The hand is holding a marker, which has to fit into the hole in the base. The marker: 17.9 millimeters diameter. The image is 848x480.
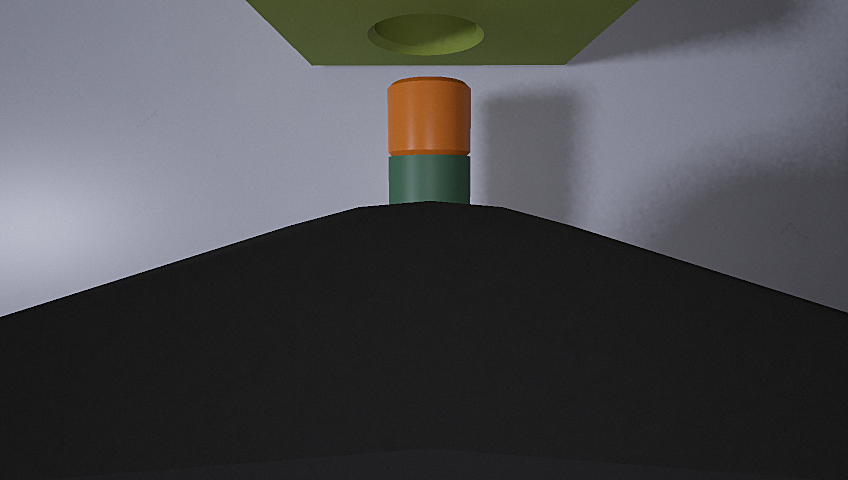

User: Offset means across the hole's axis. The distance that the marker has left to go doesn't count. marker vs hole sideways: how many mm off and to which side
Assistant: 0.7 mm, right
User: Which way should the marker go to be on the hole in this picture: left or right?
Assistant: left
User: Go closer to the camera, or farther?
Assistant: Farther.
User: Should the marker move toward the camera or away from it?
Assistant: away
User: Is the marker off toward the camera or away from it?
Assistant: toward
